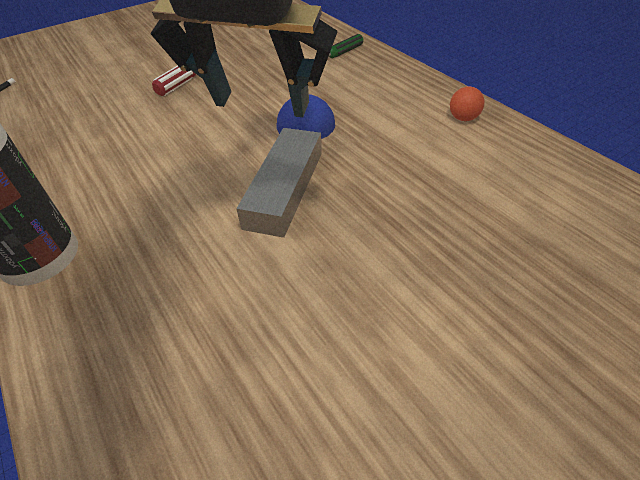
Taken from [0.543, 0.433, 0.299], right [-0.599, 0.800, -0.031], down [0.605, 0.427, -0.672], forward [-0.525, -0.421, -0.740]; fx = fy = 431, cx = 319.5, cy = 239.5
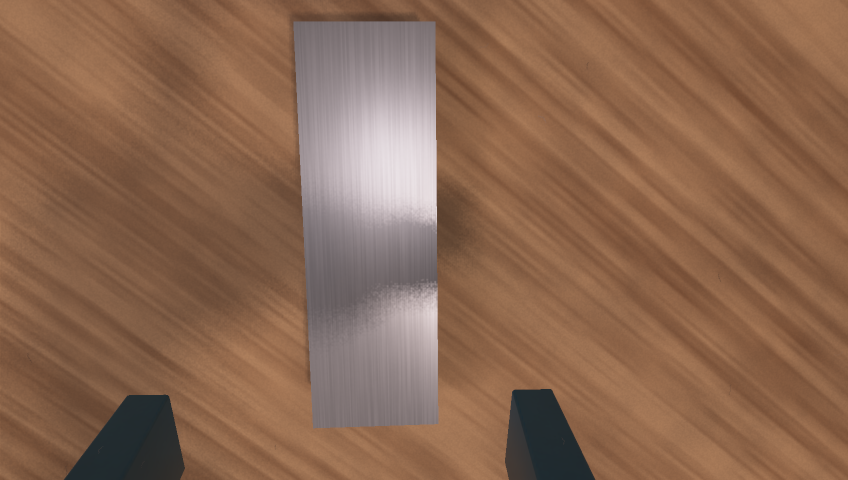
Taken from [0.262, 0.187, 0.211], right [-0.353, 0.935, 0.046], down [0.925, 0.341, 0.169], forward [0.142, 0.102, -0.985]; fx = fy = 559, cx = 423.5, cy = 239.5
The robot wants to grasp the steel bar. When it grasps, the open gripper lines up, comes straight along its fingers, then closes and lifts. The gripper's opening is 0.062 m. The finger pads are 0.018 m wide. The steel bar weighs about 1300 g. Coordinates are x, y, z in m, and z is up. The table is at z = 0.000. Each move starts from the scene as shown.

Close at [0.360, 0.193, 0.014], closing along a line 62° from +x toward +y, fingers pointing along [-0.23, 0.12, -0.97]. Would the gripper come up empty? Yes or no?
Yes

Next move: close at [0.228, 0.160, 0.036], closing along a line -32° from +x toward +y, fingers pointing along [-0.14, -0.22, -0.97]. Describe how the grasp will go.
The fingers miss it, and close on air.

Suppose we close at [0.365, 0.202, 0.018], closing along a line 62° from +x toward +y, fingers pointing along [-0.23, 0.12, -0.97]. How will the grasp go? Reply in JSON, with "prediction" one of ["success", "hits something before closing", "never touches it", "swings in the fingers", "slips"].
{"prediction": "slips"}
